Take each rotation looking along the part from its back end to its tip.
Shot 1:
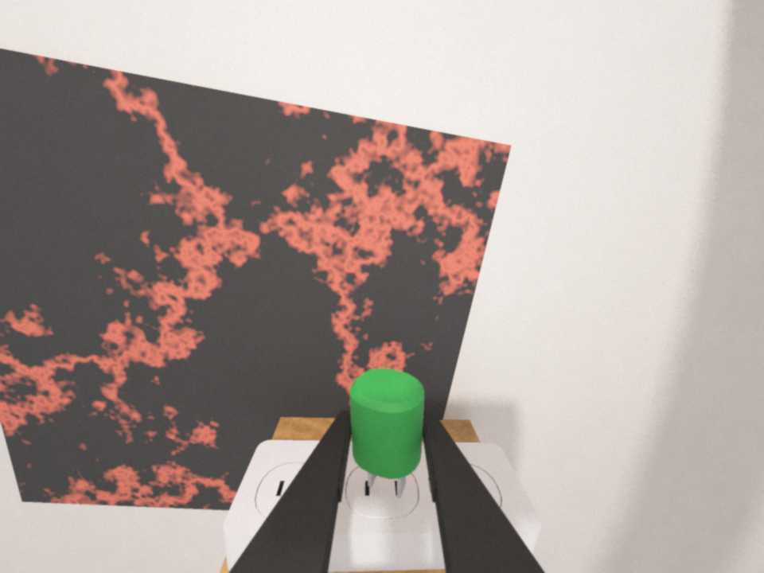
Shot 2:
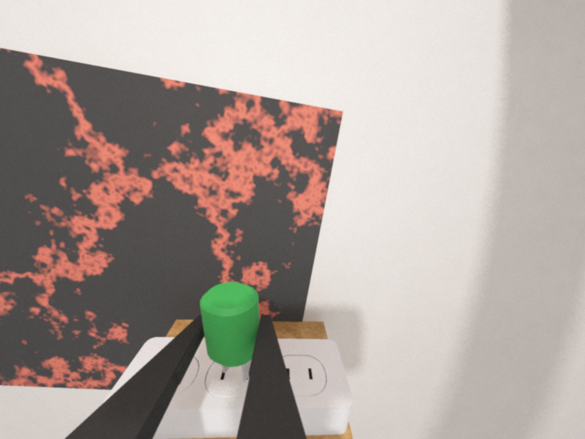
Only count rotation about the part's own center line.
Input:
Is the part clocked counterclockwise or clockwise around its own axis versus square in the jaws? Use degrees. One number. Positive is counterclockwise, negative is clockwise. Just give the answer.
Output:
-22
